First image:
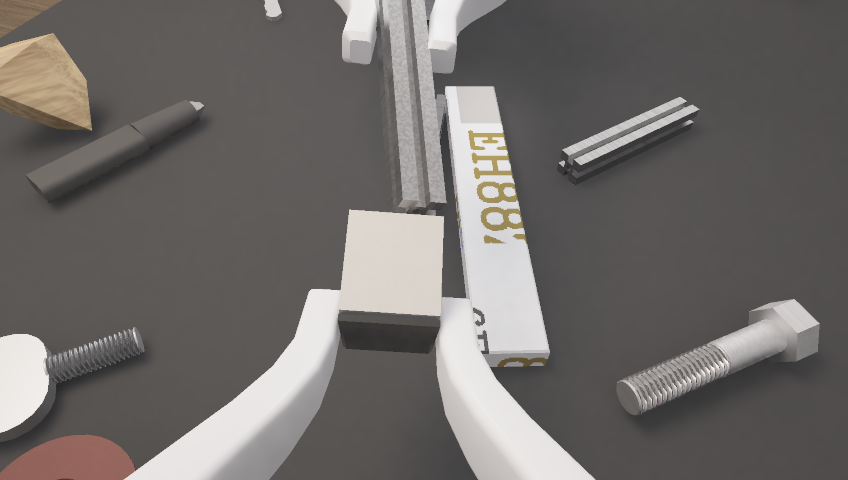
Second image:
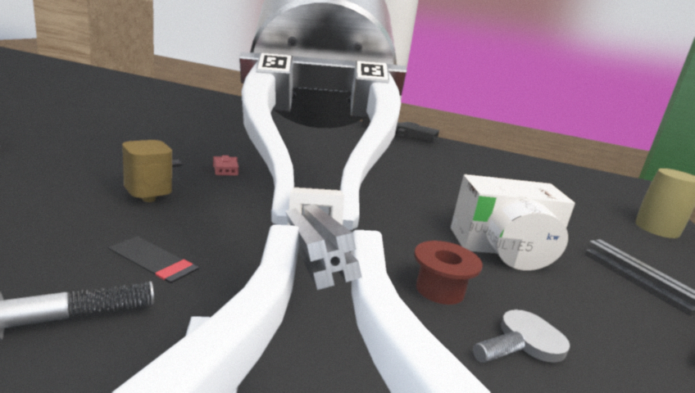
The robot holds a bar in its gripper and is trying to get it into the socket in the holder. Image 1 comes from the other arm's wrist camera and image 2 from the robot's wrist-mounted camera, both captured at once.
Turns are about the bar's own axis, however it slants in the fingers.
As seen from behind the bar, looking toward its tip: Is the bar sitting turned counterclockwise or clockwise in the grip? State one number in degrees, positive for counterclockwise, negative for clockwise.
16
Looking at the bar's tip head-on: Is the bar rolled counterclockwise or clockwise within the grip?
Clockwise
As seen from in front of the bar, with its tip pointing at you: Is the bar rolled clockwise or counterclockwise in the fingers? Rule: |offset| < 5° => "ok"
Clockwise
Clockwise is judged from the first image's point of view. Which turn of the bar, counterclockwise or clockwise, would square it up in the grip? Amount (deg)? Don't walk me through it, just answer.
Counterclockwise, 16°
